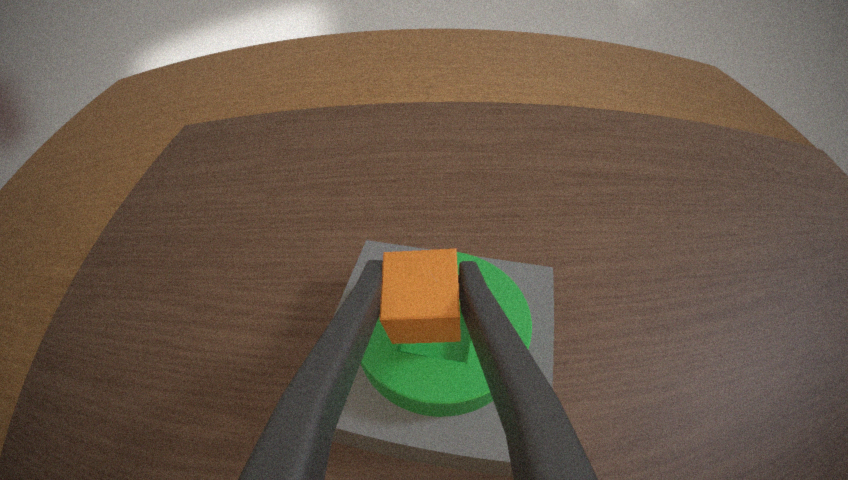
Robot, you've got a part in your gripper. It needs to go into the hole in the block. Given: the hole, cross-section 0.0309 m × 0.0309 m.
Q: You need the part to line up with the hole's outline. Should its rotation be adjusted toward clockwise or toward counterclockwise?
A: It should be adjusted toward clockwise.

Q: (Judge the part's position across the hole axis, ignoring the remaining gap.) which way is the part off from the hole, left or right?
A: left

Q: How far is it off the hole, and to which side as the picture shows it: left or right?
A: 5.0 mm to the left

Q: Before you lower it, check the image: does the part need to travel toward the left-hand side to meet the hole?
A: No

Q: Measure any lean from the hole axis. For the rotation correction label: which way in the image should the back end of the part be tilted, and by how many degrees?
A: Right, 5°

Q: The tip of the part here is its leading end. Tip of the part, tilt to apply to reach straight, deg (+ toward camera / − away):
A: 11°

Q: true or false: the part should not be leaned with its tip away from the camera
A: true

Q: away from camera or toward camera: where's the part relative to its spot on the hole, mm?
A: away from camera, 1.4 mm

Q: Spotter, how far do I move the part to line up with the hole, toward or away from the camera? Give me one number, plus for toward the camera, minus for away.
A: +1.4 mm
